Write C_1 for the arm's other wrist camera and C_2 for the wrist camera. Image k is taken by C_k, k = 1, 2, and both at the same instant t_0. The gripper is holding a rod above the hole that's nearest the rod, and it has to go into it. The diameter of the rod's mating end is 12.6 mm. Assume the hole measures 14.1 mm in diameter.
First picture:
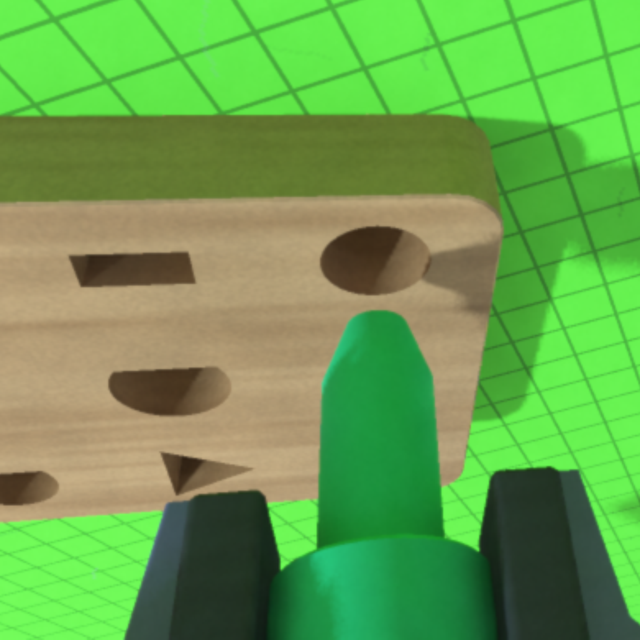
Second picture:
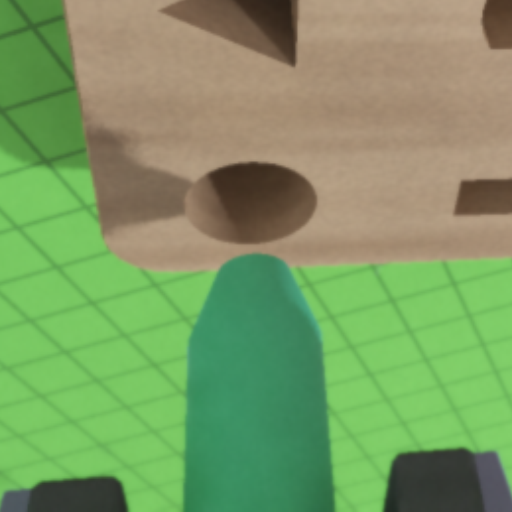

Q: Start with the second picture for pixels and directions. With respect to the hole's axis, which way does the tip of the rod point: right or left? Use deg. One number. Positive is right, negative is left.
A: 0

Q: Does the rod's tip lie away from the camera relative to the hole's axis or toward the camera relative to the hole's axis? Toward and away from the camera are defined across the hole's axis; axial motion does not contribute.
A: toward
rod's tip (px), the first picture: (376, 327)
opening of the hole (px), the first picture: (376, 262)
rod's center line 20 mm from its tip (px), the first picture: (380, 491)
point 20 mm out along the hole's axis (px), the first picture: (379, 404)
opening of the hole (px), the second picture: (251, 204)
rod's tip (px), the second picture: (253, 275)
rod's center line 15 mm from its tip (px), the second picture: (257, 416)
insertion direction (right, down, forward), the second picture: [-0.12, -0.69, 0.71]
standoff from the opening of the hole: 9.4 mm
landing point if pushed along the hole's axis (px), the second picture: (252, 200)
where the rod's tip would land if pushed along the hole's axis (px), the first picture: (375, 265)
